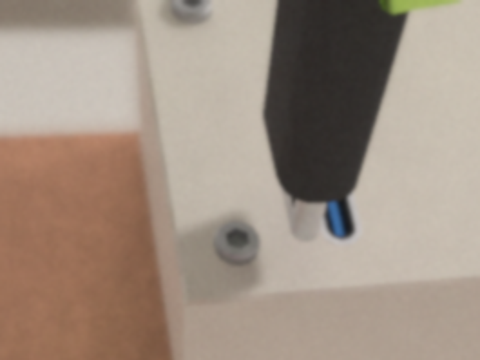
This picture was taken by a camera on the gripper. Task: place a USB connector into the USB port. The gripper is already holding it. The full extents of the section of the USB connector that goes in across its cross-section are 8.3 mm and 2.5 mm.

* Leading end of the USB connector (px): (298, 204)
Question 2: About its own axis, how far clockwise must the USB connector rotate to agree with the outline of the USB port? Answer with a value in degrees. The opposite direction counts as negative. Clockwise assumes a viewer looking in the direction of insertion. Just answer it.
0
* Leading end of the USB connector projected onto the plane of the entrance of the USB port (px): (292, 229)
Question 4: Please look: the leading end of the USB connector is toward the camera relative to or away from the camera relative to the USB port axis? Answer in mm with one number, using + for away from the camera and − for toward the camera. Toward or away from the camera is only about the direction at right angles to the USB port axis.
-4.3
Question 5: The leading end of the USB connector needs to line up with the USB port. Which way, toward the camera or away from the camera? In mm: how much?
4.3 mm away
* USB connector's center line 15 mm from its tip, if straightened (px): (326, 74)
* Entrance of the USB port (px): (334, 201)
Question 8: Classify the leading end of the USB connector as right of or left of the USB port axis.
Left
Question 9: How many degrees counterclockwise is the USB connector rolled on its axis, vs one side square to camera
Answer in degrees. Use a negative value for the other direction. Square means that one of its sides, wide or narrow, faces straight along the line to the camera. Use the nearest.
21
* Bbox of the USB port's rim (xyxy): [314, 165, 355, 239]
